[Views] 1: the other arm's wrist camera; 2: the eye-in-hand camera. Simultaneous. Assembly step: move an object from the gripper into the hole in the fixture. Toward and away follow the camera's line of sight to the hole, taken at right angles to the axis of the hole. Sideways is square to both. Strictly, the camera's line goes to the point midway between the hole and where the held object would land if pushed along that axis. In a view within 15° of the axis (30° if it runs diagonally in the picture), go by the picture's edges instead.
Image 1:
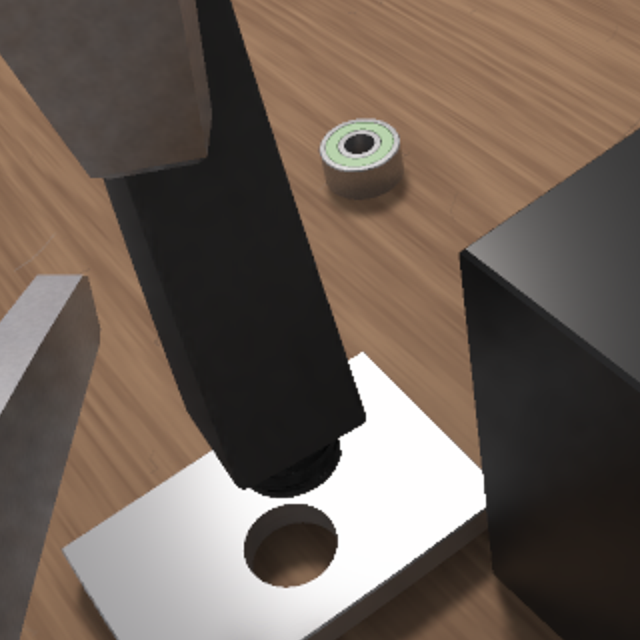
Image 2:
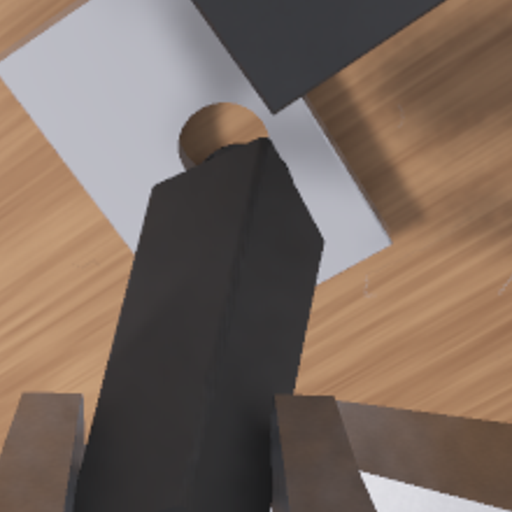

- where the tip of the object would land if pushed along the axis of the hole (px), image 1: (326, 556)
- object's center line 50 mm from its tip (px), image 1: (193, 184)
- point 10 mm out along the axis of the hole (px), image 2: (224, 169)
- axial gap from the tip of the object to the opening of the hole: 31 mm
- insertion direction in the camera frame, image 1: [0.09, 0.66, 0.75]

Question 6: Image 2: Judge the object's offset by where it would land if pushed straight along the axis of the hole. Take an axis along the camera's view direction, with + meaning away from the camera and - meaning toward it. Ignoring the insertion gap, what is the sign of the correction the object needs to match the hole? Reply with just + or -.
+

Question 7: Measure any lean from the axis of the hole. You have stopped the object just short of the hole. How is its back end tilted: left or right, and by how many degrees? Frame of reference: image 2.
Left, 7°

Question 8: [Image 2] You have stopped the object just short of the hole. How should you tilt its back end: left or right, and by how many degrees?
Right, 7°
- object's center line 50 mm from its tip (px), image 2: (203, 365)
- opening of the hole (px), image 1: (290, 544)
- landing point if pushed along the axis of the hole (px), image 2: (242, 113)
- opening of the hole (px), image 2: (223, 146)
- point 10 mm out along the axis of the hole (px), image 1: (278, 515)
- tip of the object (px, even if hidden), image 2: (245, 186)
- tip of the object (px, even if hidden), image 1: (290, 459)
